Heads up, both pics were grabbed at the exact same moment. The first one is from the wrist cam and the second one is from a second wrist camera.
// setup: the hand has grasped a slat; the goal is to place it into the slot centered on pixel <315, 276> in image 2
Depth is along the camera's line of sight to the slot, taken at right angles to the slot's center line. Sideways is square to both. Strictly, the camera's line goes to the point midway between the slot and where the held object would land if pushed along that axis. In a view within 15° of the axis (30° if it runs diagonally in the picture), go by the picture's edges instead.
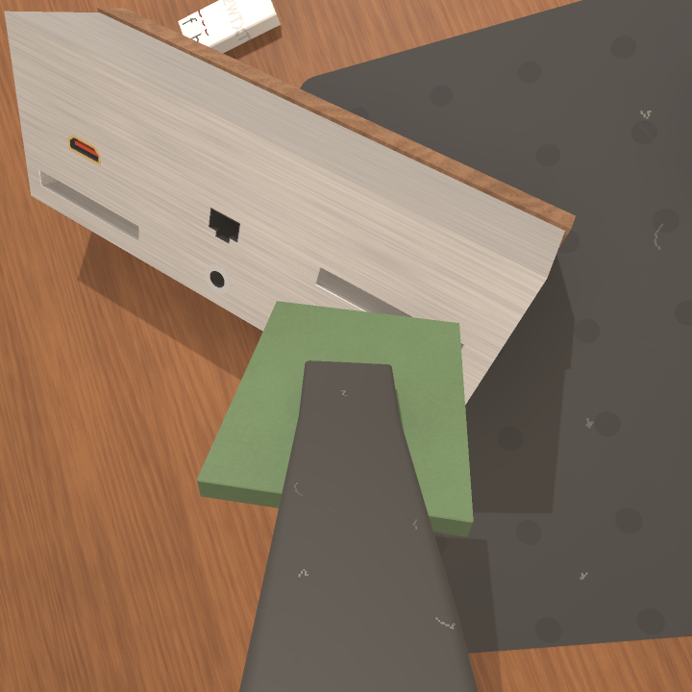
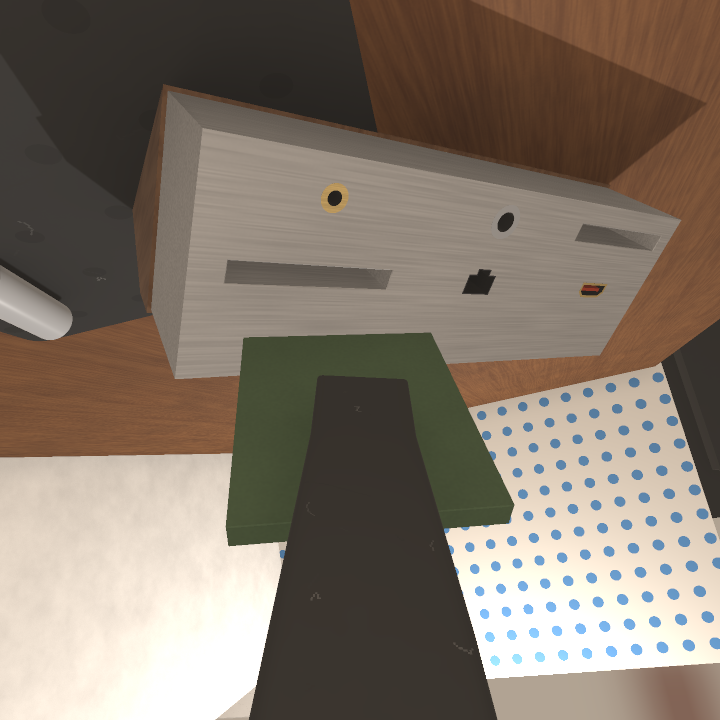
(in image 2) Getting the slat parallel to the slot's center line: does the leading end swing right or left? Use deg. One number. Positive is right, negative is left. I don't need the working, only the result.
-14

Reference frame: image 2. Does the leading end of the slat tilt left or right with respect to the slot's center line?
Right
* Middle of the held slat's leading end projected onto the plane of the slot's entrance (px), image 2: (310, 305)
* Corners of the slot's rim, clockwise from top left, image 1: (320, 267), (463, 345), (454, 360), (315, 284)
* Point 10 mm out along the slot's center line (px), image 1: (373, 327)
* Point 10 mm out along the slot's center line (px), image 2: (329, 293)
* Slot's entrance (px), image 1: (386, 313)

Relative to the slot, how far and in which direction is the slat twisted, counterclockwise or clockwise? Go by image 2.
It's twisted 13° counterclockwise.

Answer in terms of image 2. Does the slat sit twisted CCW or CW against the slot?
It sits twisted 13° CCW.
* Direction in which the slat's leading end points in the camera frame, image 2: [-0.14, -0.55, 0.82]

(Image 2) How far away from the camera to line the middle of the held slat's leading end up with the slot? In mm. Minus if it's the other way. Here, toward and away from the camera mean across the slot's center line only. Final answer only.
-7

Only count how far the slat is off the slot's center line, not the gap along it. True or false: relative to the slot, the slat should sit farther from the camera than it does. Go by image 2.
False

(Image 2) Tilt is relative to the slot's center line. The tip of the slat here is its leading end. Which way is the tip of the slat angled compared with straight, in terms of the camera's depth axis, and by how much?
Away from the camera, 14°

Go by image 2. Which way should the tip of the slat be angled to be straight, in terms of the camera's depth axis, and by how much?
Toward the camera, 14°
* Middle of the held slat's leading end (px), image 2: (339, 342)
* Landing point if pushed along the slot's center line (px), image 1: (394, 289)
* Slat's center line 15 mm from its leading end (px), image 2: (345, 374)
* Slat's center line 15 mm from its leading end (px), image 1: (360, 352)

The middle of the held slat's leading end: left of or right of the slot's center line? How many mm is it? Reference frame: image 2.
Left, 6 mm

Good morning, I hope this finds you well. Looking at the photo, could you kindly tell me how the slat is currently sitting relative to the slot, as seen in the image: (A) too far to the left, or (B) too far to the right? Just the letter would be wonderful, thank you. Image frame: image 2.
A
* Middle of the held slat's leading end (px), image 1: (366, 319)

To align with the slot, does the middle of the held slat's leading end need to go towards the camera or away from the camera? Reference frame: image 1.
Away

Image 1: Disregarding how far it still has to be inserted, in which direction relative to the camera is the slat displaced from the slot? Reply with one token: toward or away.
toward
